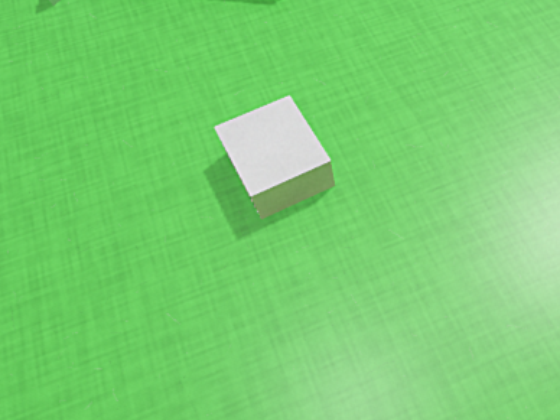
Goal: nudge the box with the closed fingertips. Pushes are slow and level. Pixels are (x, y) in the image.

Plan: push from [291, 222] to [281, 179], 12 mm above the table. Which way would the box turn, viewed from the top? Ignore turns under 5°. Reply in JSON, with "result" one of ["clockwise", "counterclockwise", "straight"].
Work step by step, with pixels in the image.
In the image, it goes mostly up.
The center of mass is at [275, 156].
The push's line passes through the center of mass.
Pushing up, through the center of mass, slides it with almost no turn.
Answer: {"result": "straight"}
